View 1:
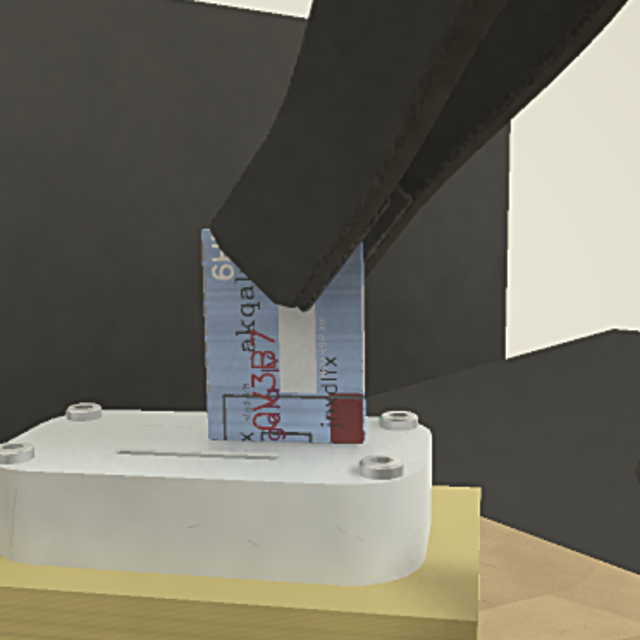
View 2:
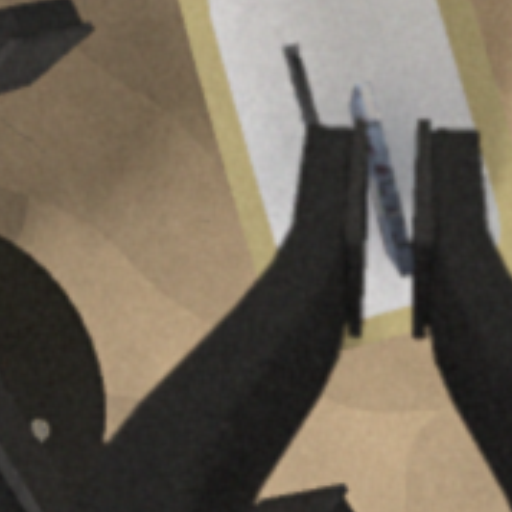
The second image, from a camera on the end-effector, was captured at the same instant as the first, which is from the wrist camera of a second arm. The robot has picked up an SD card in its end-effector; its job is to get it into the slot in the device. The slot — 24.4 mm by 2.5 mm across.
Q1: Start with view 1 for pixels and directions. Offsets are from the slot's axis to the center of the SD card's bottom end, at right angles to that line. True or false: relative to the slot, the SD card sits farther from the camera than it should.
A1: True
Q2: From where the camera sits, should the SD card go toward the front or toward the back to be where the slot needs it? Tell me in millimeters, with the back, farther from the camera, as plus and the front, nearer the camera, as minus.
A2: -3.5 mm
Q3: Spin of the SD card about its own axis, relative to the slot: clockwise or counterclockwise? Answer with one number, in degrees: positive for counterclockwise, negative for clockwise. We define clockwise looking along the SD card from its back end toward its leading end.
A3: -2
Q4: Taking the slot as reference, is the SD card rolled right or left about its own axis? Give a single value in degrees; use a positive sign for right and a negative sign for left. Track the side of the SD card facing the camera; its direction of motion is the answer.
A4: -2
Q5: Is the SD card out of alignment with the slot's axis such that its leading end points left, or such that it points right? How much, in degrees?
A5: 0°
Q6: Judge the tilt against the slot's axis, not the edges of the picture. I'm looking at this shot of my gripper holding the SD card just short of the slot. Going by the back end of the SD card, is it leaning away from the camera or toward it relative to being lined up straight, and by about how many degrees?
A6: Away from the camera, 5°
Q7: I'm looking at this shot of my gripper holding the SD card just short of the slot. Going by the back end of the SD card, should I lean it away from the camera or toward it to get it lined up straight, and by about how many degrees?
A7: Toward the camera, 5°
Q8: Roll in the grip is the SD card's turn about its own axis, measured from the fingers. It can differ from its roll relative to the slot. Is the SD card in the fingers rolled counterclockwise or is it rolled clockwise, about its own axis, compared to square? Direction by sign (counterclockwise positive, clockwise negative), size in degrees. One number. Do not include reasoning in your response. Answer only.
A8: 15
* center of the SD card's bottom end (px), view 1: [285, 440]
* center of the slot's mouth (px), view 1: [195, 453]
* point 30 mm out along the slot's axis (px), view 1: [185, 248]
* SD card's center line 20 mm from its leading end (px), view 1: [282, 308]
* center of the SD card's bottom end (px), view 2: [373, 178]
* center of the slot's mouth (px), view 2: [310, 117]
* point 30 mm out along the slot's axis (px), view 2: [286, 110]
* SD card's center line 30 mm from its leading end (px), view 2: [385, 179]
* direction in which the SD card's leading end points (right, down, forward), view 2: [-0.06, 0.04, 1.00]
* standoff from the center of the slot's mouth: 0.4 mm
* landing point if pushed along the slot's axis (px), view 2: [373, 178]
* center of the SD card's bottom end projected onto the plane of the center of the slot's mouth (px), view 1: [285, 443]
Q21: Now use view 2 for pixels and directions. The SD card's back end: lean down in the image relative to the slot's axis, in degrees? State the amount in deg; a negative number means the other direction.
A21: -2
